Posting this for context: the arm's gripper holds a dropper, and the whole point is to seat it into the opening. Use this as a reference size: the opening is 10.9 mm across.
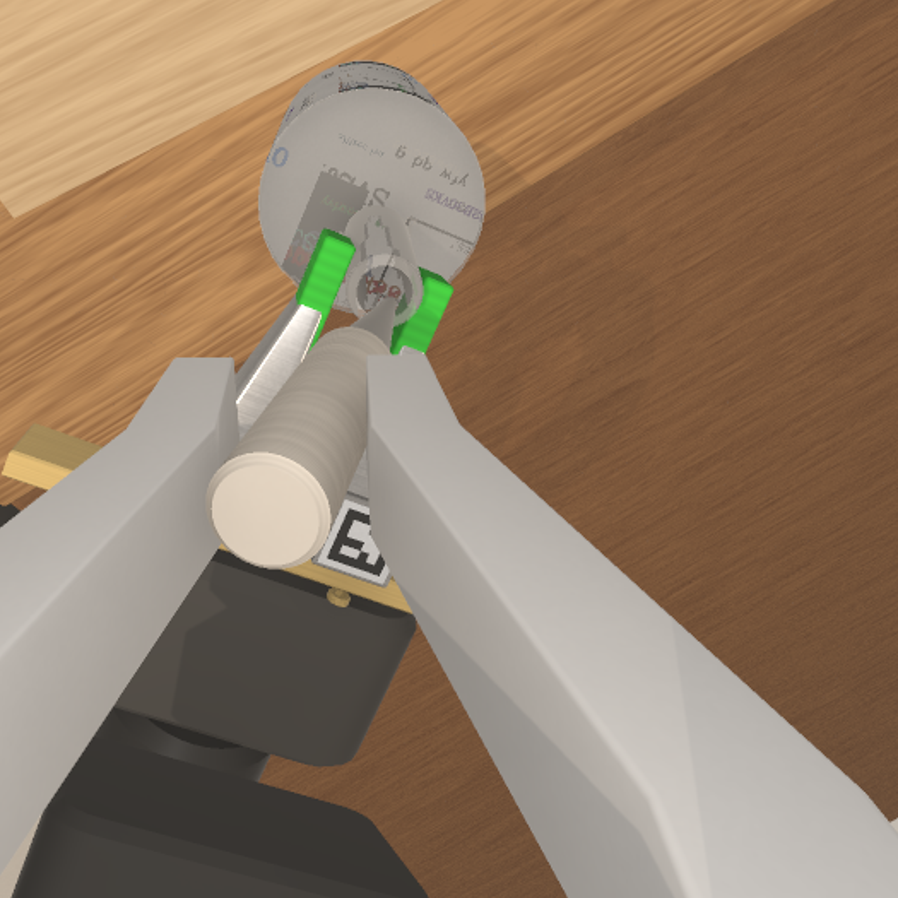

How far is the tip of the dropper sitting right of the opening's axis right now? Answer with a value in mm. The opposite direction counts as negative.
1.0
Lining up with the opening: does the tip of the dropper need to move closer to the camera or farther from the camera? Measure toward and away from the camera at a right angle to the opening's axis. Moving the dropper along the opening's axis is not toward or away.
Closer
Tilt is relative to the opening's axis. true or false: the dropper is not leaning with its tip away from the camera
false
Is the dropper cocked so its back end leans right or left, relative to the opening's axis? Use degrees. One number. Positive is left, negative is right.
11
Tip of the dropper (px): x=391, y=301
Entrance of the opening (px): x=384, y=292
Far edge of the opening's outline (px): x=388, y=318
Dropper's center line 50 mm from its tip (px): x=336, y=394
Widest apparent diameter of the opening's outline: 56 px
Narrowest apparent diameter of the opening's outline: 53 px
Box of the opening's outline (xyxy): [356, 265, 412, 318]
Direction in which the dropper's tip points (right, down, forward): [0.19, -0.29, 0.94]
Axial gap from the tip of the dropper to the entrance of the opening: 1.6 mm
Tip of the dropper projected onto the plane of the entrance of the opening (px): x=390, y=299
